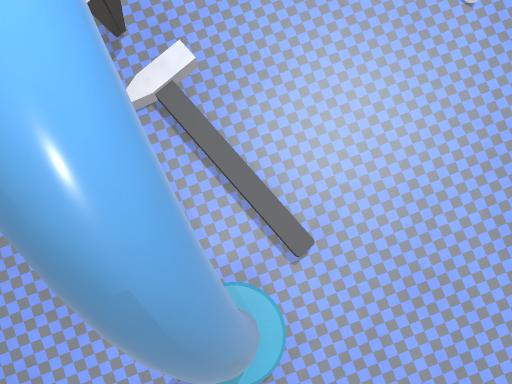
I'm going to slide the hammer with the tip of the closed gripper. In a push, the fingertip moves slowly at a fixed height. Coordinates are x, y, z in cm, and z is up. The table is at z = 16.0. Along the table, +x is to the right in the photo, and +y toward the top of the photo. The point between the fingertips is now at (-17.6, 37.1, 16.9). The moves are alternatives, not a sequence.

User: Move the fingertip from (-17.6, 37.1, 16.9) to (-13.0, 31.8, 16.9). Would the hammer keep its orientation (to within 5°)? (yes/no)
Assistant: yes

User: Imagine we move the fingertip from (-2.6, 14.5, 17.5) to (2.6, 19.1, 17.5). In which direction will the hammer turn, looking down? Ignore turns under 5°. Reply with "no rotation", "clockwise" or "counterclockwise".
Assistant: counterclockwise

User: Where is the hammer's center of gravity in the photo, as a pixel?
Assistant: (168, 89)

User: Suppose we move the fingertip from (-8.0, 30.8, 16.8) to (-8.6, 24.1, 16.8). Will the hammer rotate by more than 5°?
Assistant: Yes.

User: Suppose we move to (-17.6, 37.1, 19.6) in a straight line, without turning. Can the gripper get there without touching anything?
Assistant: Yes

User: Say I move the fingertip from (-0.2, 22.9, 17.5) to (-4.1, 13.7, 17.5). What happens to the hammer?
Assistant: It slides, and turns clockwise by about 20° (seen from above).

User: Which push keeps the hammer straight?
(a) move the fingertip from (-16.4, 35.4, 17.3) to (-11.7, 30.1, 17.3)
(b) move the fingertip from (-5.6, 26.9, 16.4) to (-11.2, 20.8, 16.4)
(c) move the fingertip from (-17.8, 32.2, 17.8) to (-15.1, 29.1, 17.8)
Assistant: (a)

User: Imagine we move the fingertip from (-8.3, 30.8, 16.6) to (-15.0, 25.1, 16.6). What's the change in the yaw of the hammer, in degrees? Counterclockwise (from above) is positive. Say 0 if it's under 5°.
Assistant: -60

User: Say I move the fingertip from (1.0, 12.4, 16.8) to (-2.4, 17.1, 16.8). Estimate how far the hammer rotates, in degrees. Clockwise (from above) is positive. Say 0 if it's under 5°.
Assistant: 0

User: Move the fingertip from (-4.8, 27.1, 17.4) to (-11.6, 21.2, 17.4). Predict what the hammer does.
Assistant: It slides, and turns clockwise by about 40° (seen from above).

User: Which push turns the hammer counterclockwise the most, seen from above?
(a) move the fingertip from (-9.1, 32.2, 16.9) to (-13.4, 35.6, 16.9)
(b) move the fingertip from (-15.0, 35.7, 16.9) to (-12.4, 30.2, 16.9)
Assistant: (a)

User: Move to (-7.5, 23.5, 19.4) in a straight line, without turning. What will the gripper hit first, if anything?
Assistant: The hammer

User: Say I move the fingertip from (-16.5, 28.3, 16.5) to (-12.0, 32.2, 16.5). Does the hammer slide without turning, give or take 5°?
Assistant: Yes.

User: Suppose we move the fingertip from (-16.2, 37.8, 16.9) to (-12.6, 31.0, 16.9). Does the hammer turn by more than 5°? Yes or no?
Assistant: No

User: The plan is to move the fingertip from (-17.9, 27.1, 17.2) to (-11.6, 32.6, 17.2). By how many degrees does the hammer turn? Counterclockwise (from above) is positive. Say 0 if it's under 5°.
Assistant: 0

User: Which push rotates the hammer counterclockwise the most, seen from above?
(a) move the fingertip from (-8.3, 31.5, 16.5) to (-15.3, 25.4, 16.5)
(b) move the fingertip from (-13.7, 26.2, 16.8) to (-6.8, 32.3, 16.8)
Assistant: (b)
